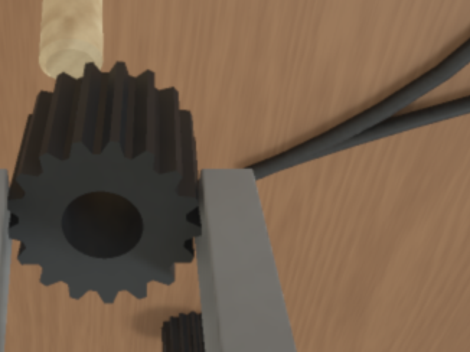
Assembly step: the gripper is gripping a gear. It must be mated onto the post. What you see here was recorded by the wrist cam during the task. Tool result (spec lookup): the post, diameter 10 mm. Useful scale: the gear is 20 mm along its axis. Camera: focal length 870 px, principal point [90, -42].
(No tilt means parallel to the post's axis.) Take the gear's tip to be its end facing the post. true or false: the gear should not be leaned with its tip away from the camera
true
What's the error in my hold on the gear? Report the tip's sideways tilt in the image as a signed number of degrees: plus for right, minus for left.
4°
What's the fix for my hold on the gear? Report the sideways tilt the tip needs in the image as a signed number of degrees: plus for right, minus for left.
-4°
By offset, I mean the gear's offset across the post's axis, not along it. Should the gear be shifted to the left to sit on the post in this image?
Yes
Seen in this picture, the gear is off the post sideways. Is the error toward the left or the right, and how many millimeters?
Toward the right, 6 mm
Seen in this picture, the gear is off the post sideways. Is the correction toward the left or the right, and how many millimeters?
Toward the left, 6 mm
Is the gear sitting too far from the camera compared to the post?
Yes
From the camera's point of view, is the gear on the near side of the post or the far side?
The far side.
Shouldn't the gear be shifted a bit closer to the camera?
Yes
